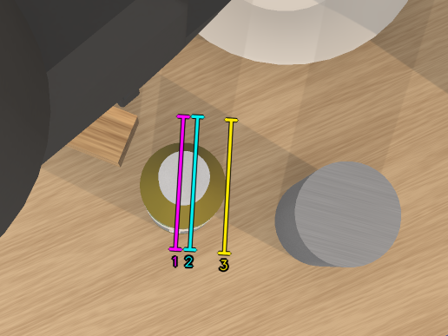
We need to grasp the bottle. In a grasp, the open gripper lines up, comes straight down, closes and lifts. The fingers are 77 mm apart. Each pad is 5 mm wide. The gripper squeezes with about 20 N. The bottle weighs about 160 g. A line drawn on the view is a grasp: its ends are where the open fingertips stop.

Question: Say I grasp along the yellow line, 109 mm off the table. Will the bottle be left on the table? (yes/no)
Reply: yes
